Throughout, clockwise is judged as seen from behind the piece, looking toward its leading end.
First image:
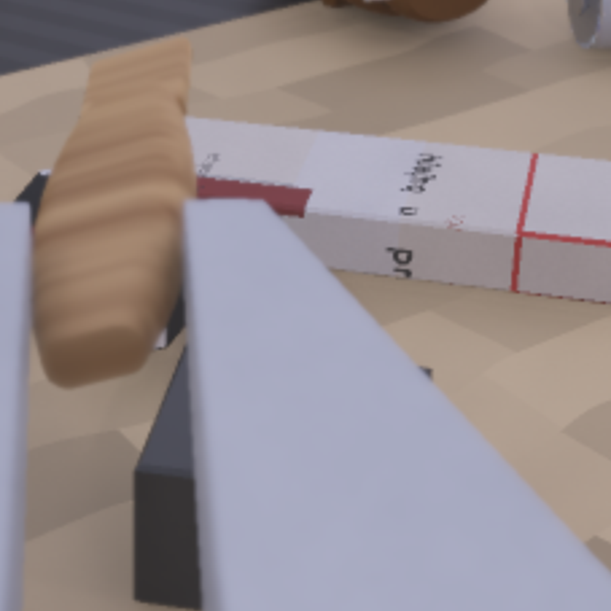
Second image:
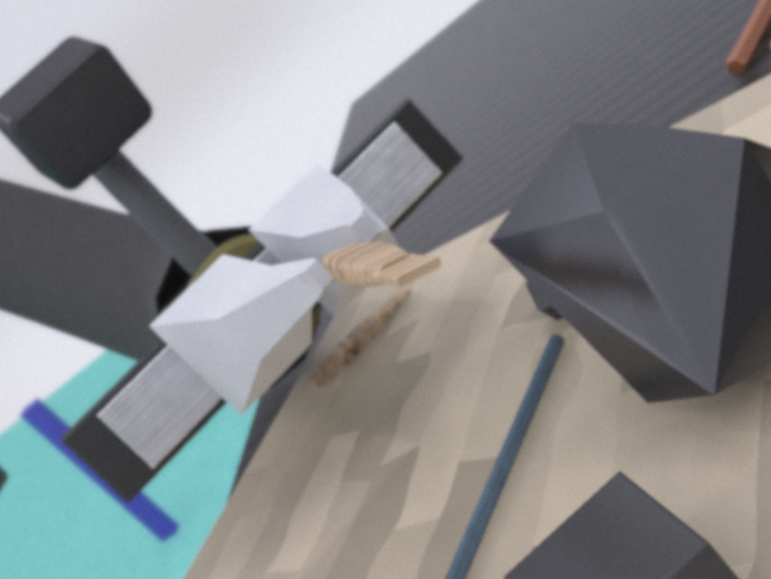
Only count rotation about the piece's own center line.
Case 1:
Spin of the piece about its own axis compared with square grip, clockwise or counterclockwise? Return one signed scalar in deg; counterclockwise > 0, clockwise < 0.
18
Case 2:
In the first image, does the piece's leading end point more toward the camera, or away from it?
Away
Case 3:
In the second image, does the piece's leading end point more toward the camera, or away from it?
Toward
